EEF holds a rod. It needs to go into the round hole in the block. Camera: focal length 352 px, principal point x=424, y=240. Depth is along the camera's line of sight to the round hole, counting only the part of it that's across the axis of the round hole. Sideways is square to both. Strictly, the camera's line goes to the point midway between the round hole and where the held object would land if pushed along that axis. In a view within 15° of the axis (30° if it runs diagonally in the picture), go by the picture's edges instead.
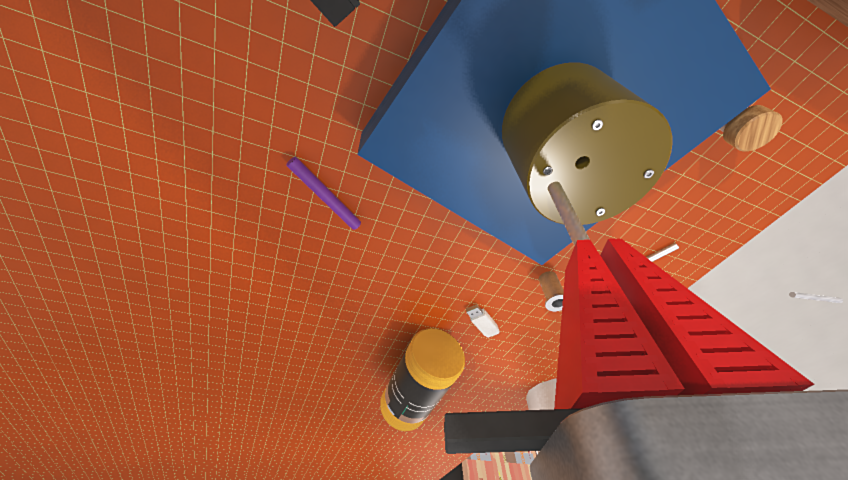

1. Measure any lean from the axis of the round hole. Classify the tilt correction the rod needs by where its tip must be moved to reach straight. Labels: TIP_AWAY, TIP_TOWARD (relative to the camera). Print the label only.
TIP_AWAY

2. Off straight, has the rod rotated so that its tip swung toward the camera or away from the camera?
Toward the camera

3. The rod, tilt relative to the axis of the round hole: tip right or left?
right

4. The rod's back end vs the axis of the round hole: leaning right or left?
left

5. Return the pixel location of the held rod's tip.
x=554, y=186

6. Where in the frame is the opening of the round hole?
x=582, y=162

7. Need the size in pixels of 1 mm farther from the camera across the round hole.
1.9

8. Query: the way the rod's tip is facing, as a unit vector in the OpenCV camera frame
[-0.05, -0.71, 0.70]

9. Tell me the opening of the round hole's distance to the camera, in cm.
16.5 cm

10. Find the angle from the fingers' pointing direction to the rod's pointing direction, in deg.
1

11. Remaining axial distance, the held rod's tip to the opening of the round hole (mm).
6.7 mm

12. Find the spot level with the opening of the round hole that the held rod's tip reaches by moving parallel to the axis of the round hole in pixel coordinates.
x=549, y=178

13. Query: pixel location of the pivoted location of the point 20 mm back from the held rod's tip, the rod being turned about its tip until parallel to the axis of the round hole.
x=571, y=216
